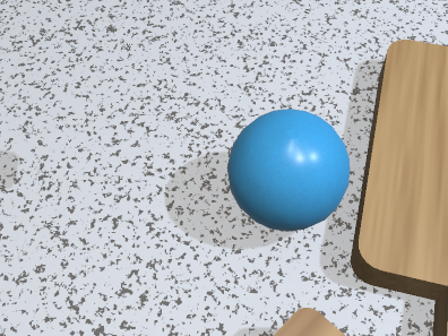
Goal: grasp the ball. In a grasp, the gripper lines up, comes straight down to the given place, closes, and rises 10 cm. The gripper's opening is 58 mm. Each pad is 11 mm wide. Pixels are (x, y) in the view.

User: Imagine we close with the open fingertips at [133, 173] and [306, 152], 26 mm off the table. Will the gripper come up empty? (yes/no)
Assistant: yes
